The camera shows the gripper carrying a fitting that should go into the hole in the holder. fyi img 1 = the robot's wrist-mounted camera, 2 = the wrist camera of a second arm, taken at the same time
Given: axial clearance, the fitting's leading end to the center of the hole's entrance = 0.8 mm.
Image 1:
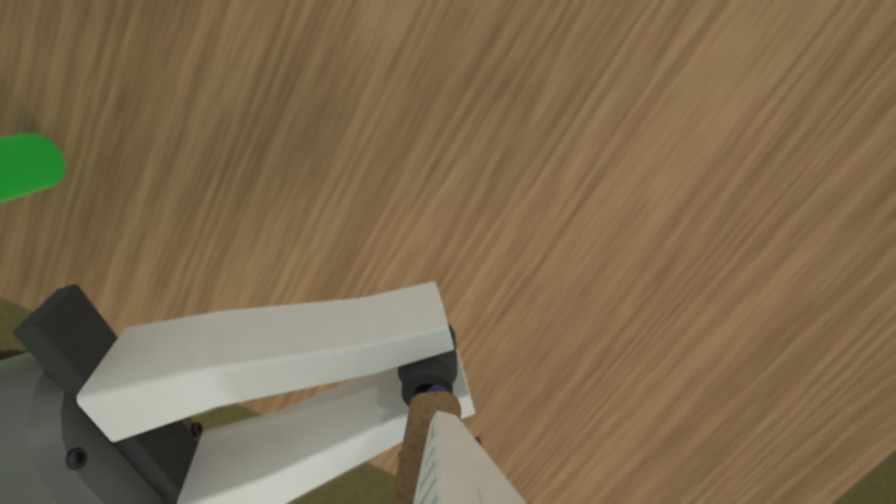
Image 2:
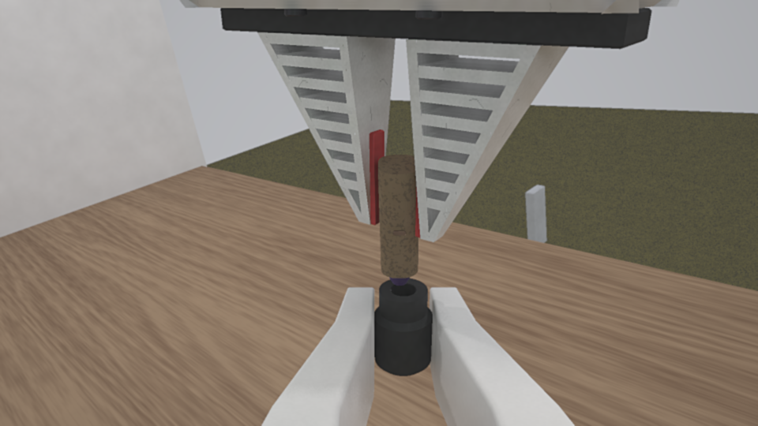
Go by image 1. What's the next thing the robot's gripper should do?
Swing the fitting's back end 6 deg right, pivoting on its tip. Shift the fitting 2.8 mm left and 1.8 mm away from the camera. Then slide it straight in.
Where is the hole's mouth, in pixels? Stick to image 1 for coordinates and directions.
[427, 393]
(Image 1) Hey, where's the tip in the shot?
[438, 390]
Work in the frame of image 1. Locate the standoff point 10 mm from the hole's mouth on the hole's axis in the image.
[426, 424]
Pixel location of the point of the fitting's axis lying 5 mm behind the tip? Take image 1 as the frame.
[436, 405]
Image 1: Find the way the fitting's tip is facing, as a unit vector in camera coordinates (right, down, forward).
[0.09, -0.50, 0.86]
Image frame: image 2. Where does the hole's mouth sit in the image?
[403, 289]
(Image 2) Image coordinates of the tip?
[399, 281]
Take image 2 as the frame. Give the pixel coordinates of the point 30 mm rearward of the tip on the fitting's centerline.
[398, 184]
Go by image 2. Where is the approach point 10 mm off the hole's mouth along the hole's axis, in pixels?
[403, 256]
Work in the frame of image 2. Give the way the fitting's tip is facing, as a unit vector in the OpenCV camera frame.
[0.02, 0.88, 0.47]
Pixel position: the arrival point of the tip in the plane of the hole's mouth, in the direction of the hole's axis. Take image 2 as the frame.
[399, 283]
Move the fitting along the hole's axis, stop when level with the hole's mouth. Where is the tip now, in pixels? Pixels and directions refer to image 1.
[438, 388]
